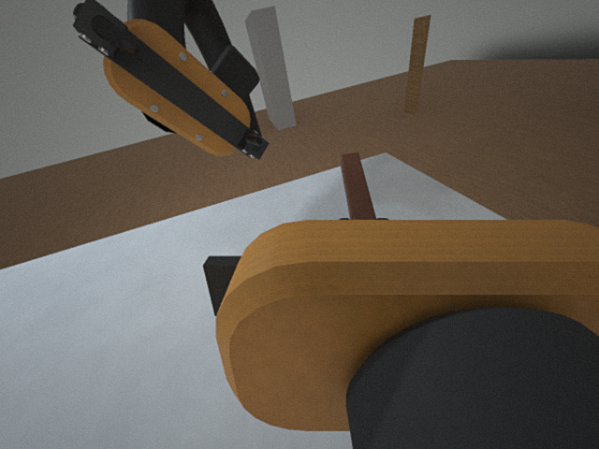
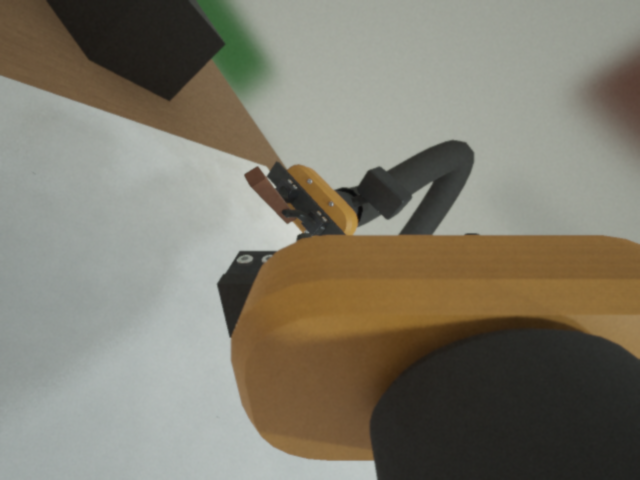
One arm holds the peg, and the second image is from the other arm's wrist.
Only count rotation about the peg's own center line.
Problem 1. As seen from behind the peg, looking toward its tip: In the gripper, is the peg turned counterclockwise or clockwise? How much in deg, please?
9° counterclockwise
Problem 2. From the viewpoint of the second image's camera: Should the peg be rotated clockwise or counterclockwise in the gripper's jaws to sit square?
counterclockwise
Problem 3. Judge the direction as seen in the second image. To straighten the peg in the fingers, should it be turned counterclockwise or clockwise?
counterclockwise
